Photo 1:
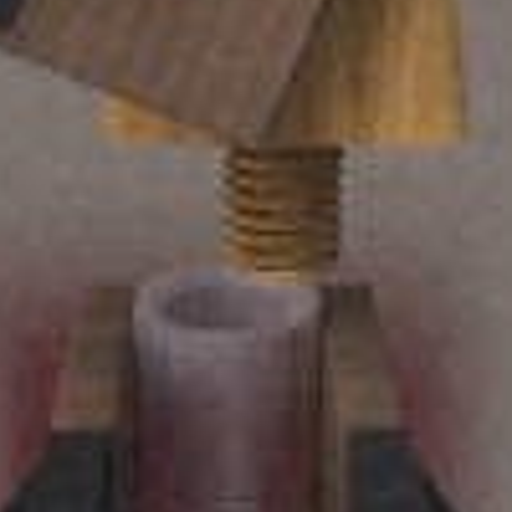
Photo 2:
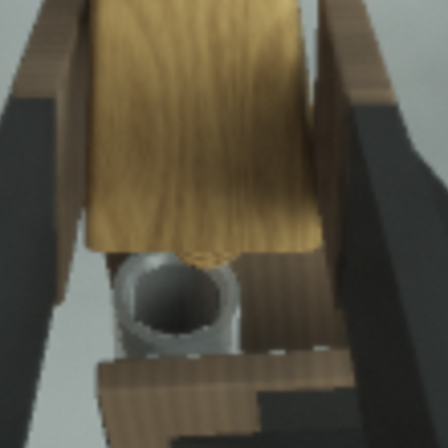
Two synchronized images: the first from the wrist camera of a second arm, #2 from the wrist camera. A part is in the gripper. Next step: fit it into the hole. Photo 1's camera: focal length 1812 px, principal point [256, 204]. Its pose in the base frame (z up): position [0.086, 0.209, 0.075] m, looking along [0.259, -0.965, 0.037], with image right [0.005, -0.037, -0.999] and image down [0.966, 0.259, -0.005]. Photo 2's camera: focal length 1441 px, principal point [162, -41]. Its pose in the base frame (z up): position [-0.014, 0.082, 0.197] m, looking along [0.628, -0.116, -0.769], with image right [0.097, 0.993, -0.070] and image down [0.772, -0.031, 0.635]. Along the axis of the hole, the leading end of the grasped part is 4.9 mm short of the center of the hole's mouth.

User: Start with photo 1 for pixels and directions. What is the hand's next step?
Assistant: Swing the part's tail end 2.6 deg toward the camera, pivoting on its tip. Shift the part 4.6 mm left and 3.8 mm away from the camera. Then push it straight in.
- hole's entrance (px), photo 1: [228, 298]
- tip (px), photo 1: [282, 262]
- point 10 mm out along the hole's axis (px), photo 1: [228, 189]
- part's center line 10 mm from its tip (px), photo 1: [283, 146]
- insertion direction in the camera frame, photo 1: [-0.01, 0.94, 0.35]
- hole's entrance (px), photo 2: [175, 292]
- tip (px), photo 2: [206, 239]
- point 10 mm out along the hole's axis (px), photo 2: [175, 240]
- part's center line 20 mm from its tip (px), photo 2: [201, 128]
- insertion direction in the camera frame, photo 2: [0.00, 0.78, 0.63]
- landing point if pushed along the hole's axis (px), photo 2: [205, 265]
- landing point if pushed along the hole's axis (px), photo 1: [281, 317]
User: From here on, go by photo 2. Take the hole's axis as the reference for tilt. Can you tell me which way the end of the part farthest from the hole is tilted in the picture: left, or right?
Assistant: Left
